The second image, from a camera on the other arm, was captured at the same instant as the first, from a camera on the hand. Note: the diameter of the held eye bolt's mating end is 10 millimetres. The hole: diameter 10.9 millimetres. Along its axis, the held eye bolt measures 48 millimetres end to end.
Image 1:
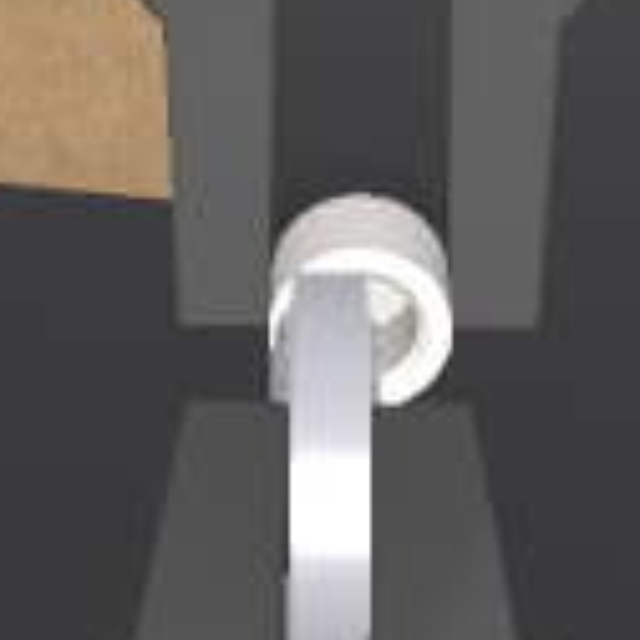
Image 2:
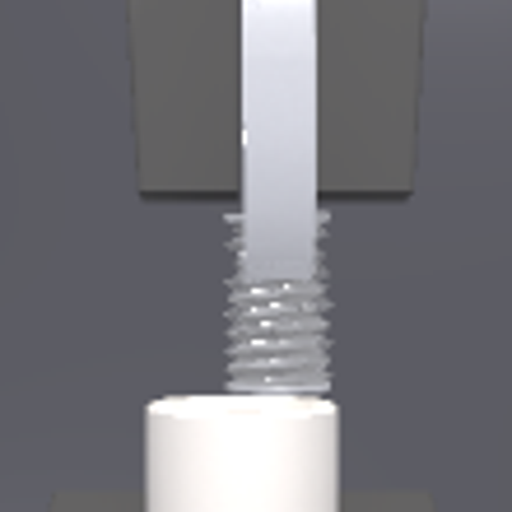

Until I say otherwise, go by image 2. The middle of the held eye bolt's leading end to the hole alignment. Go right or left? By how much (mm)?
3.3 mm left

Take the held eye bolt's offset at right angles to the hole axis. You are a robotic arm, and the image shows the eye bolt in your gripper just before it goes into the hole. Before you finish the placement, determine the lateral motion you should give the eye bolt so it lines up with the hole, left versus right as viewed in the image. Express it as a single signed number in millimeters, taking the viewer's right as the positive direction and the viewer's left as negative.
-3.3 mm

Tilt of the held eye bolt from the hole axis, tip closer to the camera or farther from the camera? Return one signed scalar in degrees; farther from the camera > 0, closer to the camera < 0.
0
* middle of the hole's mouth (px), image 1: (360, 333)
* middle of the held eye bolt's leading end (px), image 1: (325, 336)
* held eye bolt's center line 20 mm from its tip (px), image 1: (326, 447)
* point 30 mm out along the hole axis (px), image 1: (363, 507)
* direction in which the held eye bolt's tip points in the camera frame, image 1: [-0.05, -0.44, 0.90]
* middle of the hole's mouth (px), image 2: (242, 403)
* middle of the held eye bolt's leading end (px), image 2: (278, 390)
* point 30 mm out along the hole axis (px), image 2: (242, 73)
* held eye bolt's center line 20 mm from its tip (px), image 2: (276, 170)
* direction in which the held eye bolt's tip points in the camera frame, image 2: [0.01, 1.00, 0.06]
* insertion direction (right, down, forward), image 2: [0.00, 1.00, 0.06]
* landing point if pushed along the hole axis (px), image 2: (278, 404)
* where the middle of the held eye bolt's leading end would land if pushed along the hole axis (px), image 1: (325, 330)
